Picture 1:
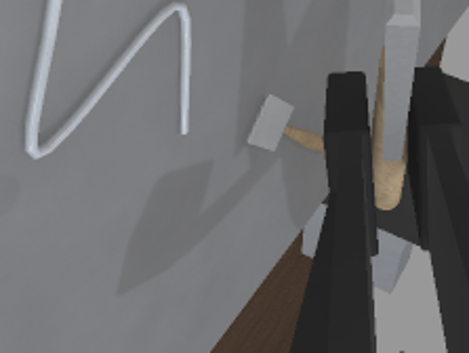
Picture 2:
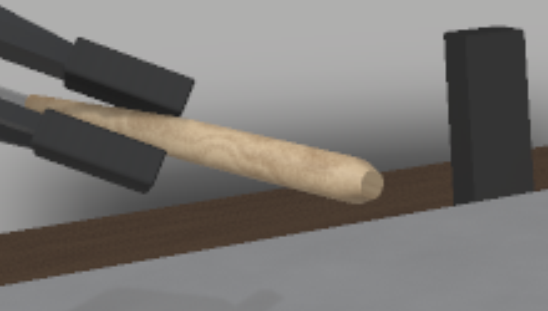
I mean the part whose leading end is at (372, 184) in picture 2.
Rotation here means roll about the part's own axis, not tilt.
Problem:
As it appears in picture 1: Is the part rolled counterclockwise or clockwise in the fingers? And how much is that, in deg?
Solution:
6° clockwise

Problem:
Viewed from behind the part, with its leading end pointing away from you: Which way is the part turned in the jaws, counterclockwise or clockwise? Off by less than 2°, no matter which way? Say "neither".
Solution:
Clockwise

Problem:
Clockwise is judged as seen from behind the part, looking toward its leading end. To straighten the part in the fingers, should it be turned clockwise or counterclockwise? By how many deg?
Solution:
6° counterclockwise
